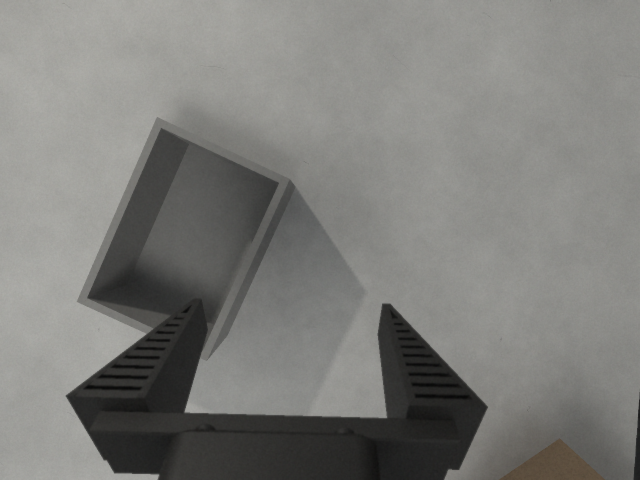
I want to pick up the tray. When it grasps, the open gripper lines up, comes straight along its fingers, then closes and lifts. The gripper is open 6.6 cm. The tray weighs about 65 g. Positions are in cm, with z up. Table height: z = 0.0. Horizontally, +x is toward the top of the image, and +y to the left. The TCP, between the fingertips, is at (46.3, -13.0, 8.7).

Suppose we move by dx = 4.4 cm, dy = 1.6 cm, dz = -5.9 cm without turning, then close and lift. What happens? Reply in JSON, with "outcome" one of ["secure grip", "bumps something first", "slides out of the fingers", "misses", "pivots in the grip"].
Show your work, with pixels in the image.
Open fingertips: (209, 205) and (333, 208)
Their height above the table: 2.8 cm
Way in: clear.
The fingers overlap it by 1.9 cm from their tips.
Width at the pads: 1.6 cm
Once gripped, the pads press on it head-on.
Weight: about 65 g
Center of mass: (199, 238)
The pads can hold that.
Answer: {"outcome": "secure grip"}

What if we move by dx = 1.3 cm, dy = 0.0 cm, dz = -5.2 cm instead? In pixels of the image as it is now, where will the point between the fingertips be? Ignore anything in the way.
(300, 266)
